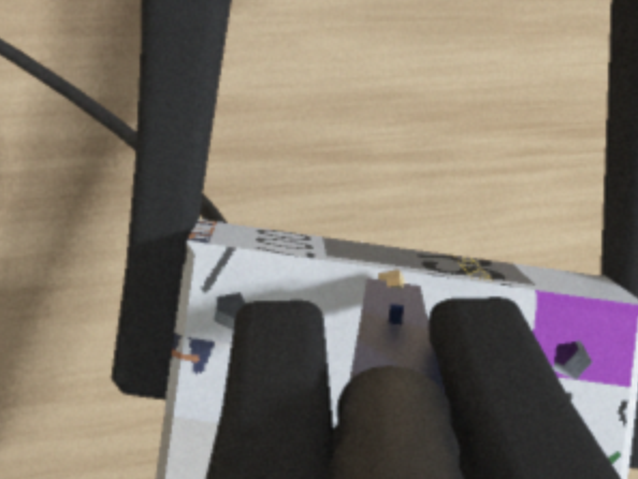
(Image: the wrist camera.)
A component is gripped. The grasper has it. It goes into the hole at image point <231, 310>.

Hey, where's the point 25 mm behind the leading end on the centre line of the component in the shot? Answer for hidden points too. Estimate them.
(393, 349)
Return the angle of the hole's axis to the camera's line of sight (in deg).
14°
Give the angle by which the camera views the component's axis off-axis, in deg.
12°
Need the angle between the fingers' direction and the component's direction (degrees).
16°
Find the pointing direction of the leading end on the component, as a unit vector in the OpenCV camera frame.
[0.13, 0.05, 0.99]
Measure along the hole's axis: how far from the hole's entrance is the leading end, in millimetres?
Hard to tell from nearly end-on: probably 0 to 11 mm. A look from the side would help.
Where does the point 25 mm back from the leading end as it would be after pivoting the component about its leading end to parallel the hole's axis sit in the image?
(423, 353)
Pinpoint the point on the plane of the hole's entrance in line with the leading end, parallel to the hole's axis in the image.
(390, 281)
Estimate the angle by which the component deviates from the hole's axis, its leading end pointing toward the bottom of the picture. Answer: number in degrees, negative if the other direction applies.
+1
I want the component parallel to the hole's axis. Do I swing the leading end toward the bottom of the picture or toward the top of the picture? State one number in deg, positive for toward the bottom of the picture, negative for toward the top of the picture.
-1
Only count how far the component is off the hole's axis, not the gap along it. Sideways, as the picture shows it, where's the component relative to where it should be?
Too far right
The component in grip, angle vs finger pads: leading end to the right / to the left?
Right
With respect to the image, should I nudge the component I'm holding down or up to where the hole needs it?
down
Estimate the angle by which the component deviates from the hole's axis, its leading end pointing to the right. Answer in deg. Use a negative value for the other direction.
+6
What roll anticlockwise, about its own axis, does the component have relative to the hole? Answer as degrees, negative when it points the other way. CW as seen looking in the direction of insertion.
+1
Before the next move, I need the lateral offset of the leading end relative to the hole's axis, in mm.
17.1 mm
